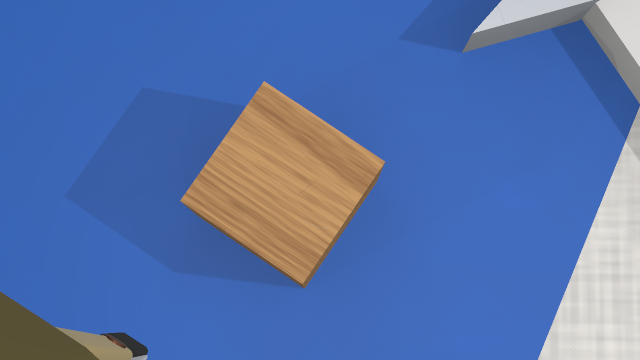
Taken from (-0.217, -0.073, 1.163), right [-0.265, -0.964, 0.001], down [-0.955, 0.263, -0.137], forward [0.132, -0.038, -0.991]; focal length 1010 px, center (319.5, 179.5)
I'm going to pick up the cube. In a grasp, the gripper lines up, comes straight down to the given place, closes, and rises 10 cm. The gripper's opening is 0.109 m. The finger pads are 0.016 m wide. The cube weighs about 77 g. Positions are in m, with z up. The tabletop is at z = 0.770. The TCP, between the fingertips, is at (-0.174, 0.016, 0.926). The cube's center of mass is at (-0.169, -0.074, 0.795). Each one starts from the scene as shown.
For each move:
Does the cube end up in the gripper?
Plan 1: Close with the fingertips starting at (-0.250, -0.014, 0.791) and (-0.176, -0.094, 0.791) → No
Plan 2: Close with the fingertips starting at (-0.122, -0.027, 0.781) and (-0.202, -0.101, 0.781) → Yes
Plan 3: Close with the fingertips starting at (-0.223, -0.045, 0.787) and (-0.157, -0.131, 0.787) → Yes
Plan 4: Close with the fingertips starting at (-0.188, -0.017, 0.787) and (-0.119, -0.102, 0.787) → Yes
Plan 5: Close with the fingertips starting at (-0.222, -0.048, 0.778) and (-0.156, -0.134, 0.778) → Yes
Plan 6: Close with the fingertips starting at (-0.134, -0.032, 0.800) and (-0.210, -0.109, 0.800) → Yes
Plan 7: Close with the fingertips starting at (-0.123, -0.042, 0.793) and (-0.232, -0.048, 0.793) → No
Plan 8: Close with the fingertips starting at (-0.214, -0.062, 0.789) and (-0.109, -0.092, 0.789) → Yes
